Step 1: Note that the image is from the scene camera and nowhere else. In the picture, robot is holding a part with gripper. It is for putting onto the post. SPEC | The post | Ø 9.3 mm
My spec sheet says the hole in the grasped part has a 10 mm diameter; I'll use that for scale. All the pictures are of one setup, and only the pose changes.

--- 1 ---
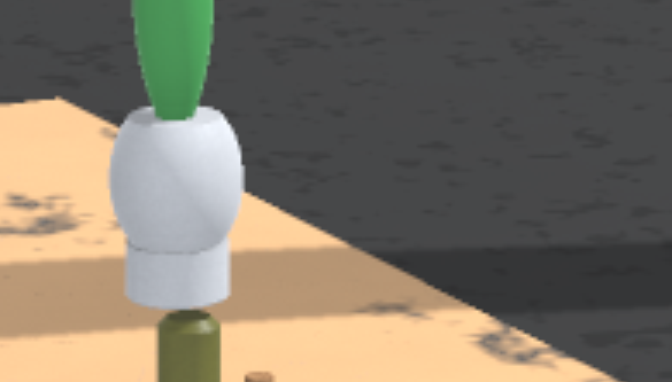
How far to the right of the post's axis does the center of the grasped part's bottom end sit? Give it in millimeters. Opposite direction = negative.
-1.6
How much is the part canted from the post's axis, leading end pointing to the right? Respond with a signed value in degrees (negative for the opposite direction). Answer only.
1
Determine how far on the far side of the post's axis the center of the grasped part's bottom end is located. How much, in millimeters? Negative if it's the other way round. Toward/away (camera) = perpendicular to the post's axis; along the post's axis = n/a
3.3
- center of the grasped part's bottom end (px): [177, 295]
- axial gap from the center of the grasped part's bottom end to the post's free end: 2.1 mm

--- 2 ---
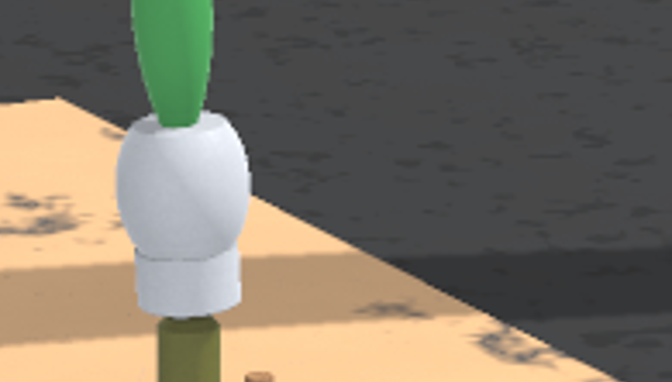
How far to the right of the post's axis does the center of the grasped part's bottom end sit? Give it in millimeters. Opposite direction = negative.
0.1
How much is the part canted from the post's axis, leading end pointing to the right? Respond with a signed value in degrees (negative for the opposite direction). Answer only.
3
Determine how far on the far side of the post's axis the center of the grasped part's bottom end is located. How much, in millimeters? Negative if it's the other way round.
0.0
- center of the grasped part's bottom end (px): [189, 302]
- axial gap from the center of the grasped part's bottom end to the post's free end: 2.0 mm

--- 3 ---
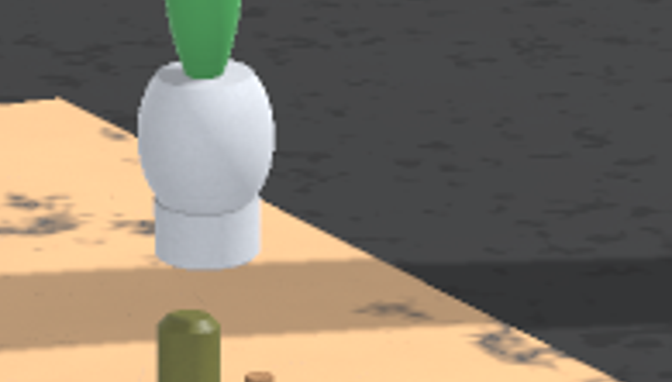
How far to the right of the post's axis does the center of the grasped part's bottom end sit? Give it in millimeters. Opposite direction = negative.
2.7
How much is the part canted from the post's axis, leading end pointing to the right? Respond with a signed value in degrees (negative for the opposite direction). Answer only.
1
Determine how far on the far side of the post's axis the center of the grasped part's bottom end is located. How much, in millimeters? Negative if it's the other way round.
-4.3
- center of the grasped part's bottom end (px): [207, 252]
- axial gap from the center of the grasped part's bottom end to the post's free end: 10.6 mm

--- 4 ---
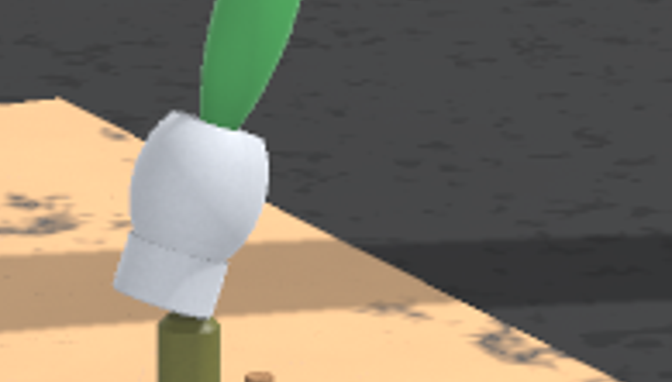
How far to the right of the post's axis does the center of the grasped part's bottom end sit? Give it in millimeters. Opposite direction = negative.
-4.0
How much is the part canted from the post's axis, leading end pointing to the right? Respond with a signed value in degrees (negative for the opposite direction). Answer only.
-18
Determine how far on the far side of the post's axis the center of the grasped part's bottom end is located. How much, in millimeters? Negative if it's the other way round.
-2.5
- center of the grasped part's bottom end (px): [161, 302]
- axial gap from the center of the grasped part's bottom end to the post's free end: 2.7 mm

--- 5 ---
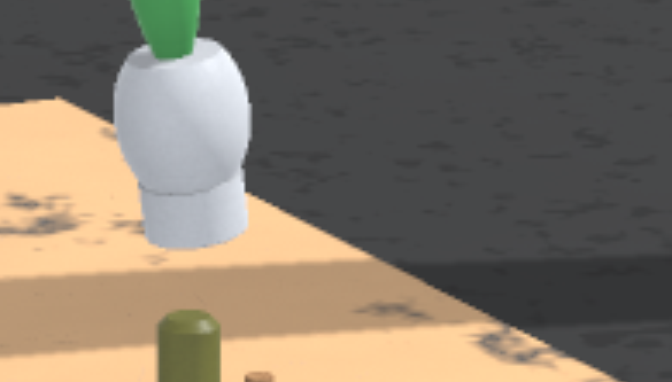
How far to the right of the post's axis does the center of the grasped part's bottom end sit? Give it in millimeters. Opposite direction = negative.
1.3
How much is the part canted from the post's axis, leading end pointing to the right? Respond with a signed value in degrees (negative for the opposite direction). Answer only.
7
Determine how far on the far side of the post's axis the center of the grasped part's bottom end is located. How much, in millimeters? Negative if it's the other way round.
-0.6
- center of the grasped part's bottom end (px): [197, 231]
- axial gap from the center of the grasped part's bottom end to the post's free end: 12.8 mm

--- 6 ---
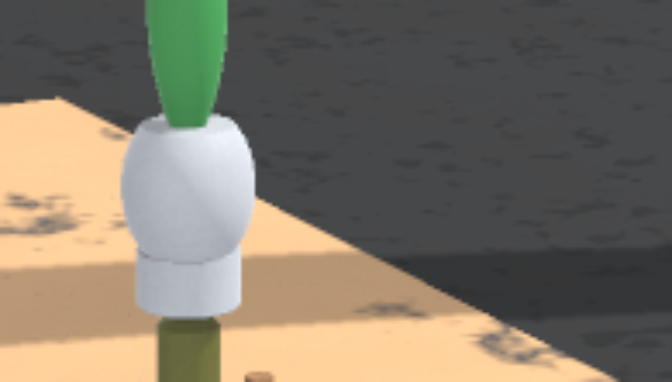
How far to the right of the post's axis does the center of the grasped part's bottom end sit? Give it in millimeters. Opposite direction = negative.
0.0
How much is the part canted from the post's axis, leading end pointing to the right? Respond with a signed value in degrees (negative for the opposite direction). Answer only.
0
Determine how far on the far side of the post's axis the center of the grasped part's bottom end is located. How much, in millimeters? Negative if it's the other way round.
0.0
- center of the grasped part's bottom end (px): [188, 304]
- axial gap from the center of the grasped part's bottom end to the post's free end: 1.7 mm

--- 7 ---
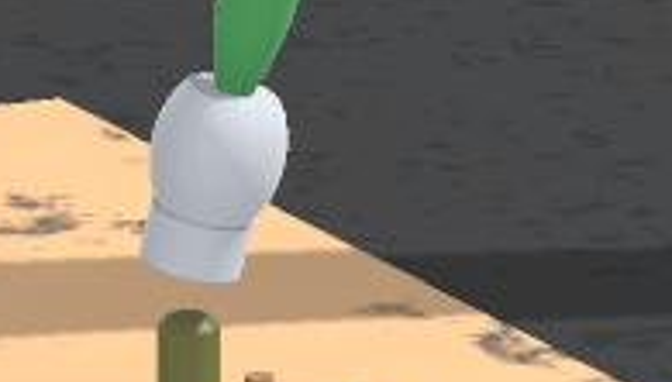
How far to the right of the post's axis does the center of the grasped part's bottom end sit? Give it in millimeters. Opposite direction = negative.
0.1
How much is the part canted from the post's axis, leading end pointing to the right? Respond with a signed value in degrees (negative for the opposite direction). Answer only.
-14
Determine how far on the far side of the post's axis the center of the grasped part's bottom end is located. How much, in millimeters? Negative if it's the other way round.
0.1
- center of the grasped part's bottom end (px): [189, 264]
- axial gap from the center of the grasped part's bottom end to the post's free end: 7.7 mm

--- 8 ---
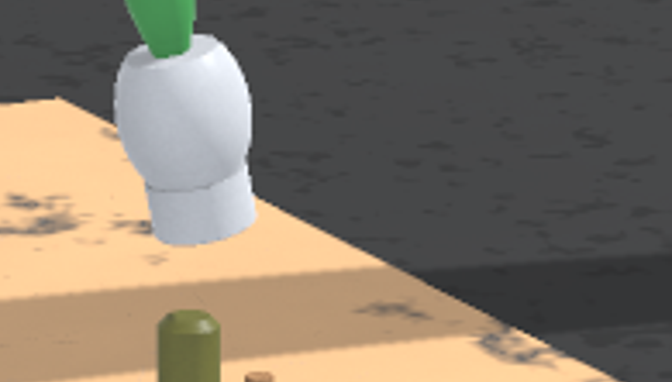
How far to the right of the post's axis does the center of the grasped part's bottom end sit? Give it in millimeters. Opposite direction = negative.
2.5
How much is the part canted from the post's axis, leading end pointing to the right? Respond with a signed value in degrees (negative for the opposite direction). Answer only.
10
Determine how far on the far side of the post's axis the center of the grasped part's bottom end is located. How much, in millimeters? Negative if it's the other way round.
1.6
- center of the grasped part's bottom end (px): [205, 226]
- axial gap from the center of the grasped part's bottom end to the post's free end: 12.9 mm
